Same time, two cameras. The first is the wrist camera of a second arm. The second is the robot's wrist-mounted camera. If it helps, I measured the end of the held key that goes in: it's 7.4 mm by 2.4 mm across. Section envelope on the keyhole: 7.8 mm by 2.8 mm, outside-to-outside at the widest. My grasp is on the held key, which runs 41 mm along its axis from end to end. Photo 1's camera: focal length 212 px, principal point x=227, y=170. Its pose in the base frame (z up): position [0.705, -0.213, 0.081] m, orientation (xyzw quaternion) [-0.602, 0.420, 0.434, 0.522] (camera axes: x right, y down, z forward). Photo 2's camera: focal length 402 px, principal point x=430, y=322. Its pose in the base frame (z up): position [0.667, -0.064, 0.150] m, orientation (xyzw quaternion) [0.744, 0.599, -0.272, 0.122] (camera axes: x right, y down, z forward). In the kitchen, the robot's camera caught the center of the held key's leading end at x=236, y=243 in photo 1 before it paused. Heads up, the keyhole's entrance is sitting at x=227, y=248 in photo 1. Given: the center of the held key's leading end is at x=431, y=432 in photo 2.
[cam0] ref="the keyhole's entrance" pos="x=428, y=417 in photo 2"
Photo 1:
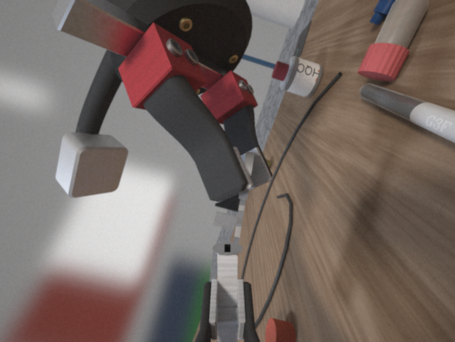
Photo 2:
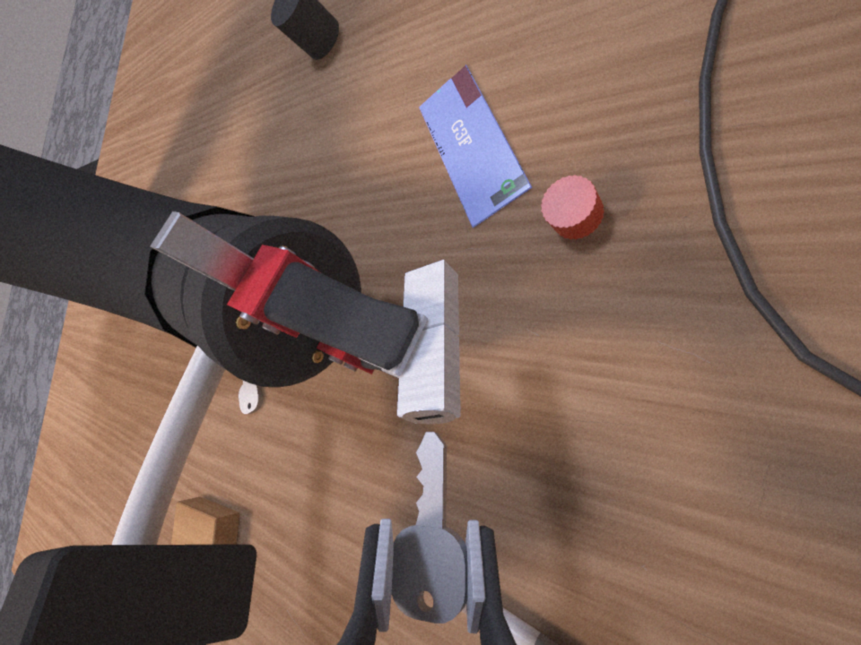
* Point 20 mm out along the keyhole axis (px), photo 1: x=227, y=204
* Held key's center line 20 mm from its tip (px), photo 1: x=242, y=200
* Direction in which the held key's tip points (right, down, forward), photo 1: [-0.14, 0.97, 0.19]
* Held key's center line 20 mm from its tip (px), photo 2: x=430, y=518
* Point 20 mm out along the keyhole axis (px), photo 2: x=427, y=504
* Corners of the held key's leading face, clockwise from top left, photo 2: x=426, y=432, x=434, y=432, x=437, y=432, x=429, y=432
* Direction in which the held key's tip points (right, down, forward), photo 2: [0.02, -0.95, 0.32]
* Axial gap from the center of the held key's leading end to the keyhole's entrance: 0.003 m
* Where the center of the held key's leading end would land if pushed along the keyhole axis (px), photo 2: x=432, y=421
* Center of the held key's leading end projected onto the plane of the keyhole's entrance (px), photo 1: x=236, y=249

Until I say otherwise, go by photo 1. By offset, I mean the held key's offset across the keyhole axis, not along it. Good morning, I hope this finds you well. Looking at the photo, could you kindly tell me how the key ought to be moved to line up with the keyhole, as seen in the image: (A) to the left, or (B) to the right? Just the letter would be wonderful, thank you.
A

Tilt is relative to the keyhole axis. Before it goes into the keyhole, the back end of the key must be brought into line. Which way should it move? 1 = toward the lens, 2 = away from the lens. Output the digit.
2

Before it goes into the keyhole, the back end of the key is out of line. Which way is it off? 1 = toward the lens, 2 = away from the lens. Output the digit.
1

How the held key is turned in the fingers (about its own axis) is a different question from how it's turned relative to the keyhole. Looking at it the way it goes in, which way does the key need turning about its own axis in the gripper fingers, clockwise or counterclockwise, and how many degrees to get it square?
24.4° clockwise

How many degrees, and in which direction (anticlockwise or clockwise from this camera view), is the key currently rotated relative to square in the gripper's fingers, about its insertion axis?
24.4°, anticlockwise

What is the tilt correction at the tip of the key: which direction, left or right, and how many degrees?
Right, 7.9°

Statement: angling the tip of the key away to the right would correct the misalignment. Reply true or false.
true

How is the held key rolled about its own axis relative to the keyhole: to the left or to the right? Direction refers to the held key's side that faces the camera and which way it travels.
Left

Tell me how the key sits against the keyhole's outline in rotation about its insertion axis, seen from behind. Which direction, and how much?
Clockwise, 7.3 degrees

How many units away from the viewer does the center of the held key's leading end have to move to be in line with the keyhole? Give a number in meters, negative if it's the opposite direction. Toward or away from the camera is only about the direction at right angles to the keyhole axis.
0.001

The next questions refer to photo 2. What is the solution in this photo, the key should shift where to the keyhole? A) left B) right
A

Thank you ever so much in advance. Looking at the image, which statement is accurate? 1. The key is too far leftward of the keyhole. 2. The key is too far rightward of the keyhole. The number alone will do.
2

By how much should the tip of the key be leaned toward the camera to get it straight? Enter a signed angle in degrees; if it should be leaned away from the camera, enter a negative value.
-9.4°

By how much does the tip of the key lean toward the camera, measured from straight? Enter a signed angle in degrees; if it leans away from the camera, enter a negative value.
9.4°
